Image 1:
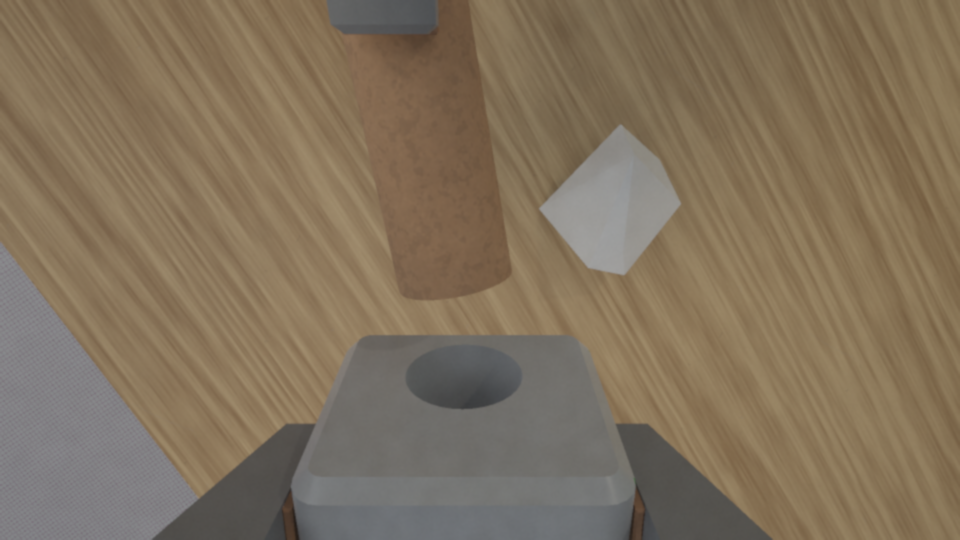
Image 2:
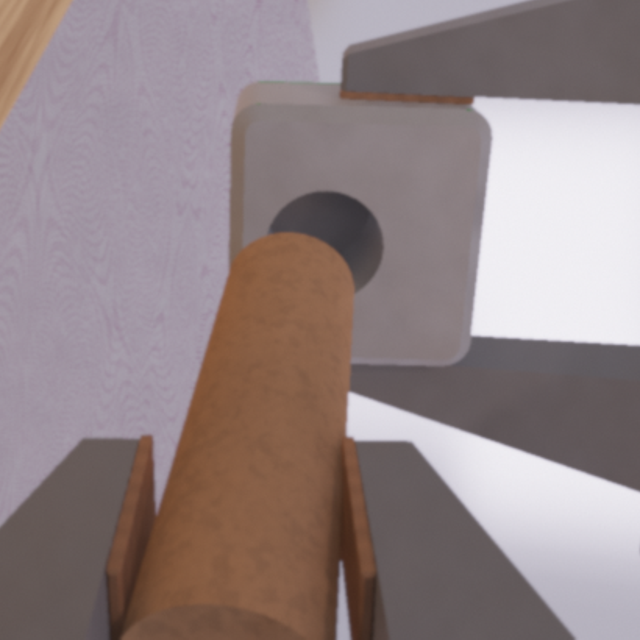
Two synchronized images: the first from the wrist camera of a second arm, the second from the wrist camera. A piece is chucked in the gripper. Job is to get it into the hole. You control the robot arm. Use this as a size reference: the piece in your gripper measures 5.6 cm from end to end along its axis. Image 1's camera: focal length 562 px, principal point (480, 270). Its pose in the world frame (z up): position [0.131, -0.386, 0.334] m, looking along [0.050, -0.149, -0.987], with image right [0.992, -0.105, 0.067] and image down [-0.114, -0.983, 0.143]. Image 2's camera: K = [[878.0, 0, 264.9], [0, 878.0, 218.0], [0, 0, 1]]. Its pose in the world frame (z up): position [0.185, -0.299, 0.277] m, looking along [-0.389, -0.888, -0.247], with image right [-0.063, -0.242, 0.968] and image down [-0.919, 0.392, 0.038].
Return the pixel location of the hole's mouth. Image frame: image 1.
(464, 373)
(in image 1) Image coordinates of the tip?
(455, 279)
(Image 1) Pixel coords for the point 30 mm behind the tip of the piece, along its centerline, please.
(414, 67)
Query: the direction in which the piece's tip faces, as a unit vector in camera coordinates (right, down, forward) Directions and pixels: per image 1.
[0.17, 0.95, 0.27]
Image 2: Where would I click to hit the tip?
(290, 288)
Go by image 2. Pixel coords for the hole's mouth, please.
(324, 247)
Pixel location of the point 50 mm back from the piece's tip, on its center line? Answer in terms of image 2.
(234, 611)
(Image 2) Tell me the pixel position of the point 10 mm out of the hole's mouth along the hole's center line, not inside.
(328, 272)
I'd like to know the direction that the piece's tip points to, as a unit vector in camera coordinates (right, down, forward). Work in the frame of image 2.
[0.12, -0.46, 0.88]
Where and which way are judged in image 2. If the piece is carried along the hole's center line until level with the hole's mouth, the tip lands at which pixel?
(288, 254)
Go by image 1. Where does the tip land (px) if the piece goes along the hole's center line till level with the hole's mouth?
(456, 355)
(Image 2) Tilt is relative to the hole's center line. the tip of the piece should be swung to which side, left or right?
left
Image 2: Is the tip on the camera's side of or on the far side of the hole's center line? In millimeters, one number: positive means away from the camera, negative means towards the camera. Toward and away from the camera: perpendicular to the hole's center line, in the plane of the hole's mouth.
0
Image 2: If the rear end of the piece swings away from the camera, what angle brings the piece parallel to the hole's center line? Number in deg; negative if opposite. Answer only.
-9
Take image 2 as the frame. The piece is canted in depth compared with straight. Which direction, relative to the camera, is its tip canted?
Toward the camera
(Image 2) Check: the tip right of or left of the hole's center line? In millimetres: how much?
Left, 5 mm
